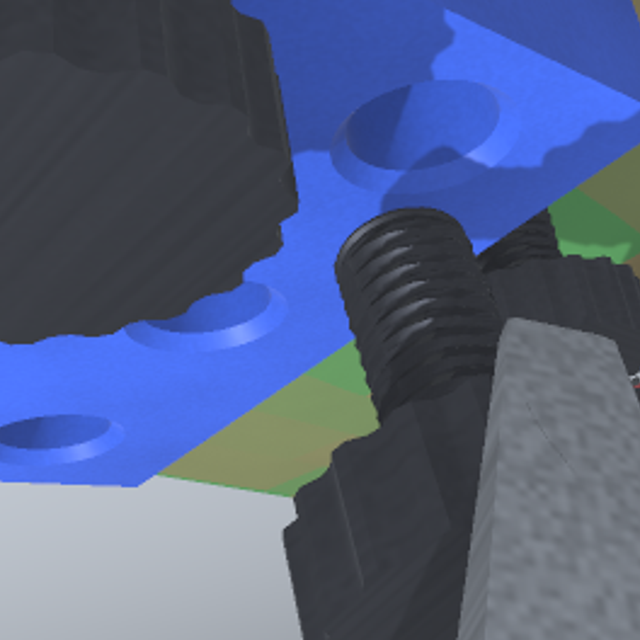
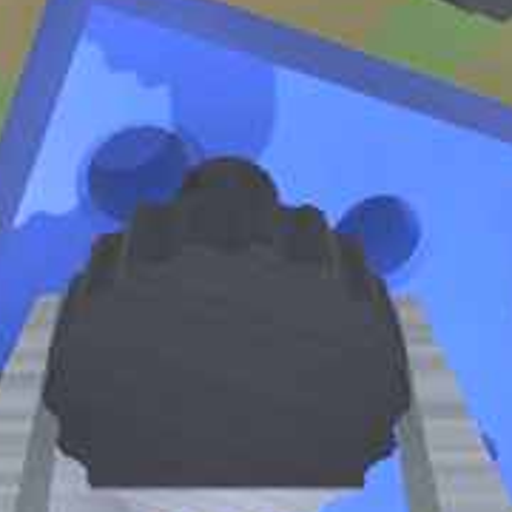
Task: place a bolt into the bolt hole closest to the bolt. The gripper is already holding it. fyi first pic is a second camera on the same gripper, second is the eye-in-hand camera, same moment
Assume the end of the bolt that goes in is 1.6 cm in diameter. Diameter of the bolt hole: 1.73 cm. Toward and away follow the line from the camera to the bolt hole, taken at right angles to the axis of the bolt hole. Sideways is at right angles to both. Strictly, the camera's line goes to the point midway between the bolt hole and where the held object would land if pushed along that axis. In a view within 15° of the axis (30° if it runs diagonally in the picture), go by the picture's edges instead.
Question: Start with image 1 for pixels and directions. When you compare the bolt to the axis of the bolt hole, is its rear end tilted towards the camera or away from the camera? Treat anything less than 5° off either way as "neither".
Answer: Towards
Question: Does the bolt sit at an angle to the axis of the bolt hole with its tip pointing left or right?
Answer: Left
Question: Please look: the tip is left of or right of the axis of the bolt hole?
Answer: Left
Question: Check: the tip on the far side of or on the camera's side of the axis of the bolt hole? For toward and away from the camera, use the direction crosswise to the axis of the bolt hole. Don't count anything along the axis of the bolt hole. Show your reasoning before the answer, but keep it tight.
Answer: Image 1: tip at [401, 253], bolt hole at [427, 141]
Image 2: tip at [227, 200], bolt hole at [144, 181]
Let g be the gap along the axis, d the offset away from image 1's camera, and s the offset to the right in image 1
s ≈ -5.6 mm
In image 1 it looks 11.7 mm out along the axis: 0.83 g + 0.55 d + 0.02 s = 11.7
In image 2 it looks 10.5 mm across the axis (right is positive): 0.99 d - 0.13 s = 10.5
Solving: g = 7.7 mm, d = 9.9 mm
Final answer: Far side
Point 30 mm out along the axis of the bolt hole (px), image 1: [487, 395]
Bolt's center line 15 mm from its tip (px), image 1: [436, 354]
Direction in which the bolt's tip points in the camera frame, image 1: [-0.30, -0.71, 0.64]
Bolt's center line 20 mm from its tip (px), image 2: [227, 273]
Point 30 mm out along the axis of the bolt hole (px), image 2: [186, 286]
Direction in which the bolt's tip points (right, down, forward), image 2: [0.00, -0.41, 0.91]
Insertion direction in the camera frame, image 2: [-0.26, -0.39, 0.88]
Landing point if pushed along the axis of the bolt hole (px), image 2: [215, 178]
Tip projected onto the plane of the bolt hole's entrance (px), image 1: [389, 197]
